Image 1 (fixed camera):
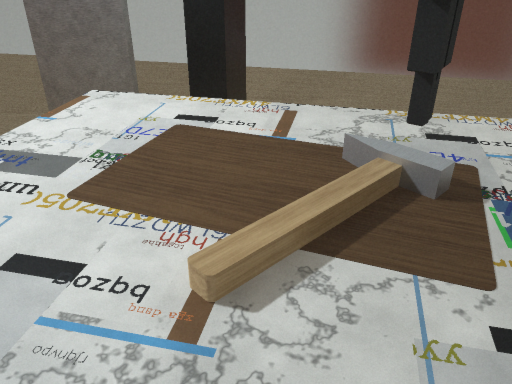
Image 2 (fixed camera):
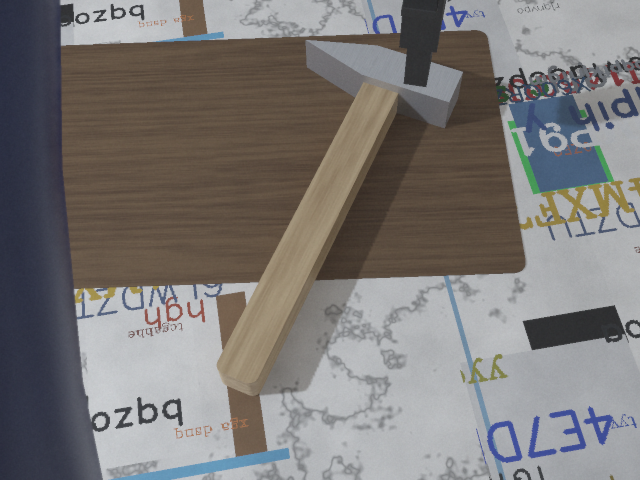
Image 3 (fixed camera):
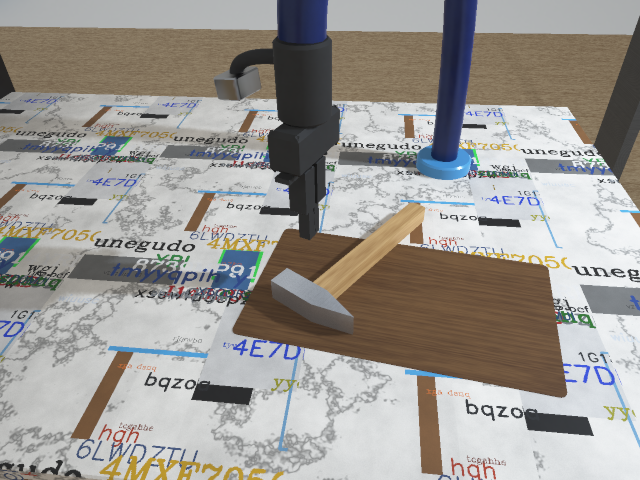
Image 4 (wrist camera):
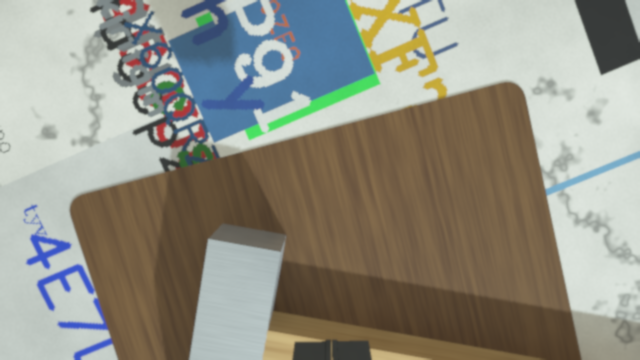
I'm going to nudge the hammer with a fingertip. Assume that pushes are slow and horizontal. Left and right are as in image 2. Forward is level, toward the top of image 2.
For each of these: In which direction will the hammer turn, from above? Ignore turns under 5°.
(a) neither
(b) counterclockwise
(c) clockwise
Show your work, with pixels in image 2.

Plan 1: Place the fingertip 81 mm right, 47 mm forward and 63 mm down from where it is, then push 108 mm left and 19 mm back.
Center of mass: [384, 97]
Path: [521, 79] to [369, 102]
Looking along the push, its line passes 1 mm left of the center of mass.
That leaves almost no lever to turn it.
Answer: a
